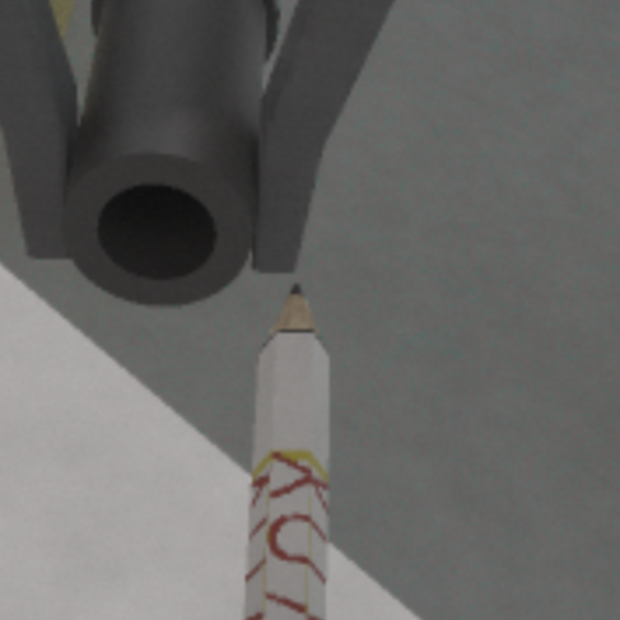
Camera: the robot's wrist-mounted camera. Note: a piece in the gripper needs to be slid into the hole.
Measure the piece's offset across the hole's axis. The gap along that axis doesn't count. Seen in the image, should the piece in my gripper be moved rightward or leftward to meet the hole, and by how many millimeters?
Leftward, 15 mm

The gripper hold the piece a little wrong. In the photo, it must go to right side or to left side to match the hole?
Left side
